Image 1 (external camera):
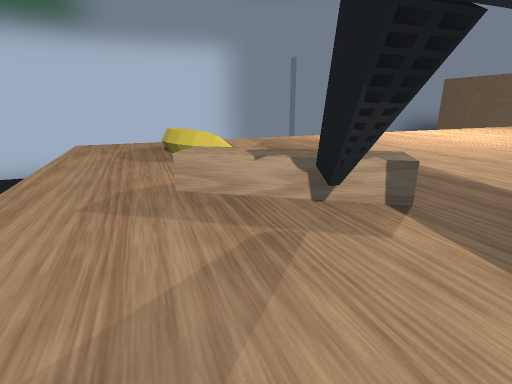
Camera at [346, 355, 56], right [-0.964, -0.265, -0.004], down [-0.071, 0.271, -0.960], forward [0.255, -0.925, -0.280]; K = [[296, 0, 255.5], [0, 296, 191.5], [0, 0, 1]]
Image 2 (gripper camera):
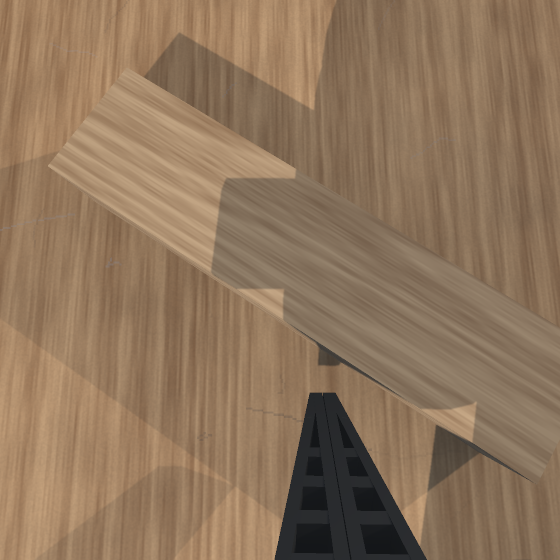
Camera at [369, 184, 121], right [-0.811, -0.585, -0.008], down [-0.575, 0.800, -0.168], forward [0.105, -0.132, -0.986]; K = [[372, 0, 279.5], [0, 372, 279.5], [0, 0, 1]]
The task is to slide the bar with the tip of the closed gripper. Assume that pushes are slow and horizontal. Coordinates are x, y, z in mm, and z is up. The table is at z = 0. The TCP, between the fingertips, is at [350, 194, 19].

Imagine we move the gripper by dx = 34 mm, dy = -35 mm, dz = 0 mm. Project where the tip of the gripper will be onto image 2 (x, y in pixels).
[291, 238]

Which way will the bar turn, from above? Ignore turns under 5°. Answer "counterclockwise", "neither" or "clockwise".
neither

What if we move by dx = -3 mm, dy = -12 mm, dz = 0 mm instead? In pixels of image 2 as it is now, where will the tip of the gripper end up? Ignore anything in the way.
[358, 386]

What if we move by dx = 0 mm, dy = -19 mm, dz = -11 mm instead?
[354, 355]

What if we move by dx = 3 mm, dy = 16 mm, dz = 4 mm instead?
[274, 469]
